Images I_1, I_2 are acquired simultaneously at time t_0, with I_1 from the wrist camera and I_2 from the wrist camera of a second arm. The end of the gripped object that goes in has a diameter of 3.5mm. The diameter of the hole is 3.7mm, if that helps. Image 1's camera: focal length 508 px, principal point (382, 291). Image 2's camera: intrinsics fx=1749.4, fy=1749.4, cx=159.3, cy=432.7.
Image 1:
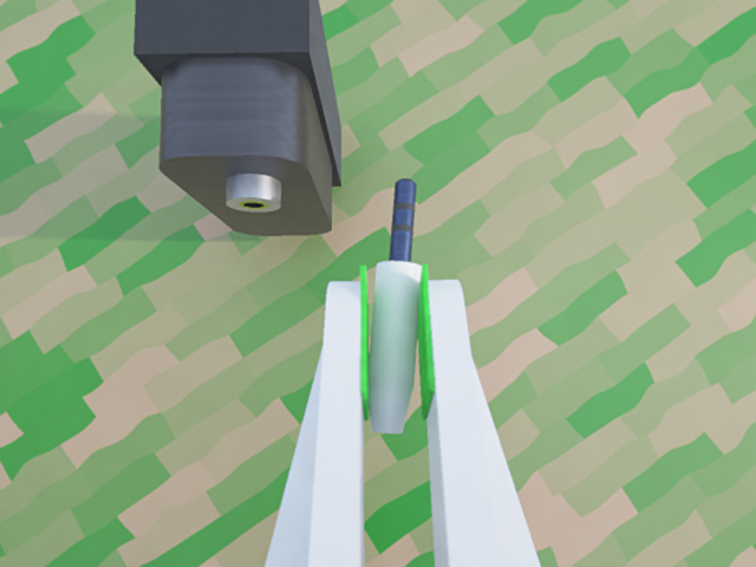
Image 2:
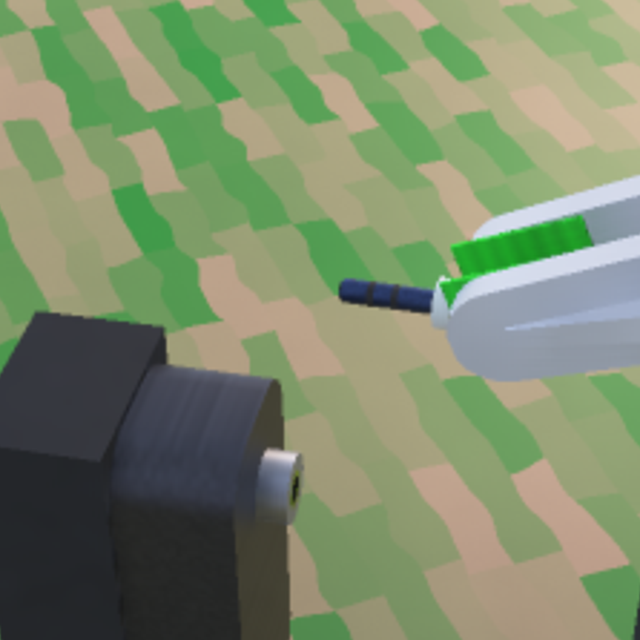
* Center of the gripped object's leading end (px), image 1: (406, 181)
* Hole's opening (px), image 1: (253, 205)
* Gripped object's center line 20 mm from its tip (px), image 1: (396, 304)
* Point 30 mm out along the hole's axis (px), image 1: (251, 368)
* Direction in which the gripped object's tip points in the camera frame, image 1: [0.08, -0.98, 0.16]
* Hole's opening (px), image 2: (295, 489)
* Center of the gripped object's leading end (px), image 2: (340, 289)
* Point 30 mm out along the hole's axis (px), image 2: (521, 522)
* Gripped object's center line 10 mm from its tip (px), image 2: (409, 299)
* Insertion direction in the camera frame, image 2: [-0.95, -0.14, 0.27]
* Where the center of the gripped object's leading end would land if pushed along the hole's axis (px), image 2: (338, 289)
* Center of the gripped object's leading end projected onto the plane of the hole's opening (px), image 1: (406, 179)

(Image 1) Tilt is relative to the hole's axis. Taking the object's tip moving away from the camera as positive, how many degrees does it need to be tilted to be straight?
-2.1°

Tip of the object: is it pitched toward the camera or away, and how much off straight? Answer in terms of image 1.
Away, 2.1°

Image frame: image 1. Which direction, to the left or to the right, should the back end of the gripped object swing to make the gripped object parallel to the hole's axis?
Right

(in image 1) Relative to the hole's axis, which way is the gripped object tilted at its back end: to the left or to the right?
Left

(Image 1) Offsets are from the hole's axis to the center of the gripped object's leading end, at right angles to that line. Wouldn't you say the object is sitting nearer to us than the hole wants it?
Yes

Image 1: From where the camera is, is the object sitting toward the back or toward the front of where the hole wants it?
front

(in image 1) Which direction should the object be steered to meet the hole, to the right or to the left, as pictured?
It should be steered to the left.

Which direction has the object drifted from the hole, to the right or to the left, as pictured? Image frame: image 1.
It has drifted to the right.

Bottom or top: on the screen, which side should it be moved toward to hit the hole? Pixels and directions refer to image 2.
bottom

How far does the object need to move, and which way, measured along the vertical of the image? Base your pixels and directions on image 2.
28 mm toward the bottom
